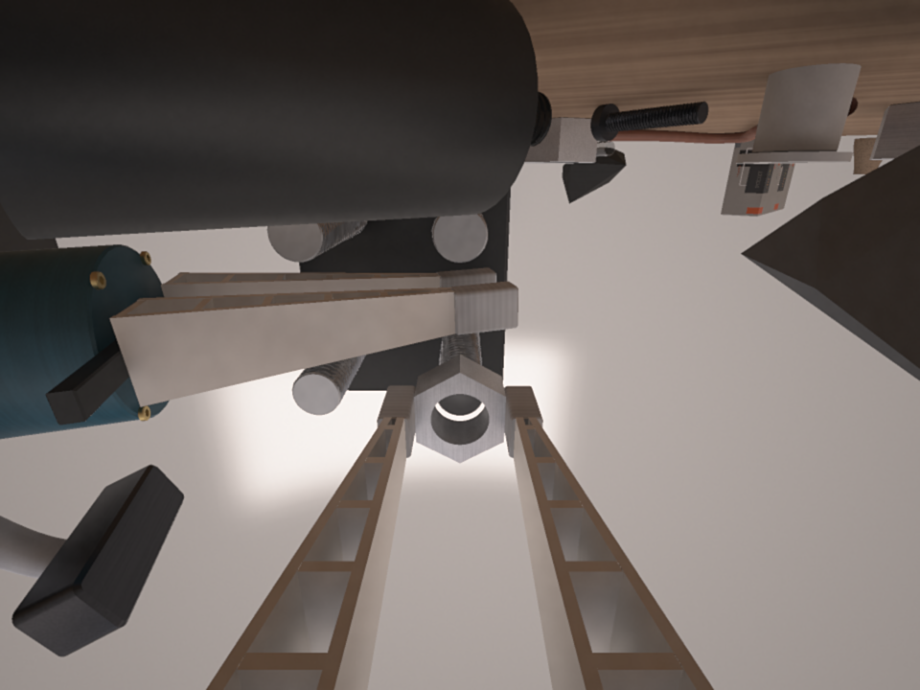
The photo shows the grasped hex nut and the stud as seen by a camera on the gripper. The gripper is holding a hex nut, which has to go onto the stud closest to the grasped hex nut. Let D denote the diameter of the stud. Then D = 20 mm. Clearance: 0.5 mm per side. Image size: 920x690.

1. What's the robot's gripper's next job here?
It's lined up and straight, so slide it straight on.
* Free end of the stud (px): [460, 395]
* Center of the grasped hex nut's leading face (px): [460, 397]
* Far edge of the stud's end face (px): [459, 415]
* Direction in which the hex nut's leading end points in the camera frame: [0.00, -0.36, 0.93]
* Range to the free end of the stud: 17.6 cm
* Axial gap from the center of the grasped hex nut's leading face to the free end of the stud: 0.0022 m
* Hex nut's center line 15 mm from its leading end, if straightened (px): [459, 417]
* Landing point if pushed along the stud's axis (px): [460, 394]
